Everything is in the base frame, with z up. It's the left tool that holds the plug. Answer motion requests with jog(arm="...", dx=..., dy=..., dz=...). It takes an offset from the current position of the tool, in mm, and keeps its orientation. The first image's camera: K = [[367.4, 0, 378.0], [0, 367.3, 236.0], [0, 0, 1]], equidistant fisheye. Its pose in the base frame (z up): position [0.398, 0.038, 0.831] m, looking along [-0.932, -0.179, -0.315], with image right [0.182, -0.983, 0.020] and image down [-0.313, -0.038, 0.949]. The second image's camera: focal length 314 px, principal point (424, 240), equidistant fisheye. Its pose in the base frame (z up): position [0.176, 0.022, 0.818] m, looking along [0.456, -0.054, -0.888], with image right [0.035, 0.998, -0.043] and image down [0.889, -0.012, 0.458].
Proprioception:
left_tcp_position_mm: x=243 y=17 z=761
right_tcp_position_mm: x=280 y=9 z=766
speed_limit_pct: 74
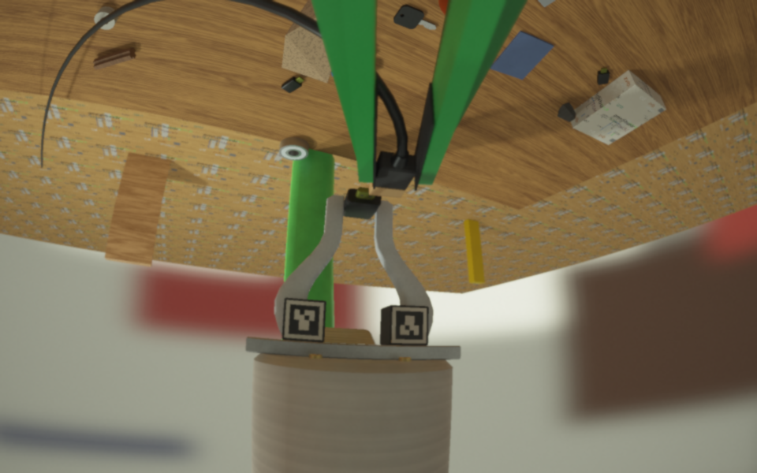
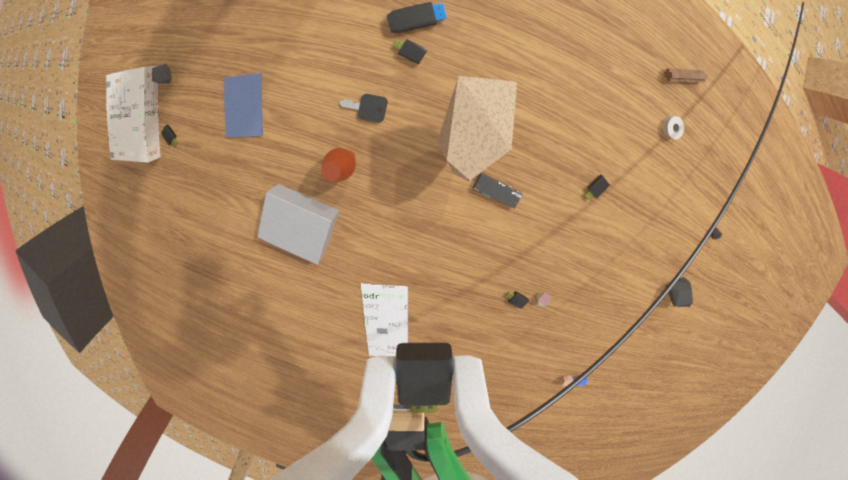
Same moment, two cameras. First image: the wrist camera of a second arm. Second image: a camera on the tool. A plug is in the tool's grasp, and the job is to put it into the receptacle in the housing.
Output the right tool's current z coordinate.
766
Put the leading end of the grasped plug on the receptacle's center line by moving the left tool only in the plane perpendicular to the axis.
jog(arm="left", dx=0, dy=-7, dz=-1)
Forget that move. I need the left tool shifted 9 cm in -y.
jog(arm="left", dx=0, dy=-90, dz=0)
